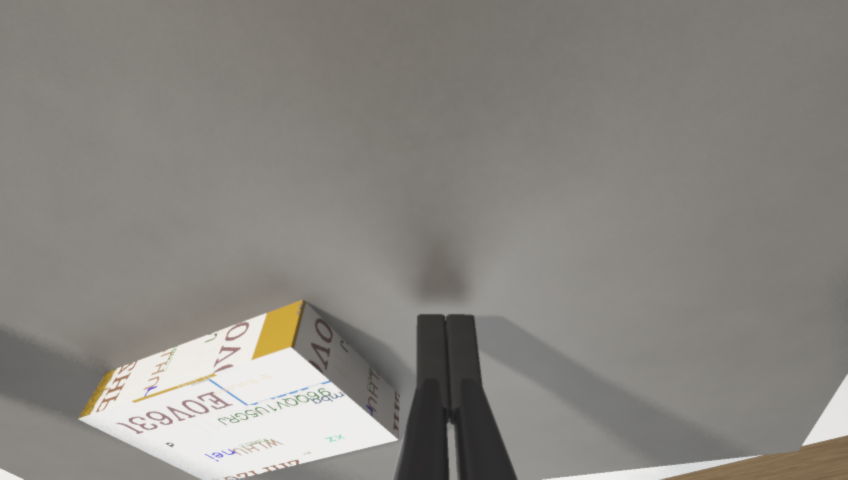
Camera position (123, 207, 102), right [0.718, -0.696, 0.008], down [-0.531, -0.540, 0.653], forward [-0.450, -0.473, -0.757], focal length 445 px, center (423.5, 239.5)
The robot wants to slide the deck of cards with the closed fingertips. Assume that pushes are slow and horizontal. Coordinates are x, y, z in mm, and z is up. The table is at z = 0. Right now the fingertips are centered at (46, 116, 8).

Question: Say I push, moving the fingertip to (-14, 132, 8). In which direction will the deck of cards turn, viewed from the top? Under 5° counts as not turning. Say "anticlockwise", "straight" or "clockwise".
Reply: straight

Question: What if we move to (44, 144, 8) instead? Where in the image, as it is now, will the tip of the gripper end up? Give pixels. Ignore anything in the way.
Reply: (377, 285)

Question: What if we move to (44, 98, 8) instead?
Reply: (475, 349)

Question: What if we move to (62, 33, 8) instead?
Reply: (610, 400)

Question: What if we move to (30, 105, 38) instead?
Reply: (434, 440)

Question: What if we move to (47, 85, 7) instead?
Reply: (503, 360)
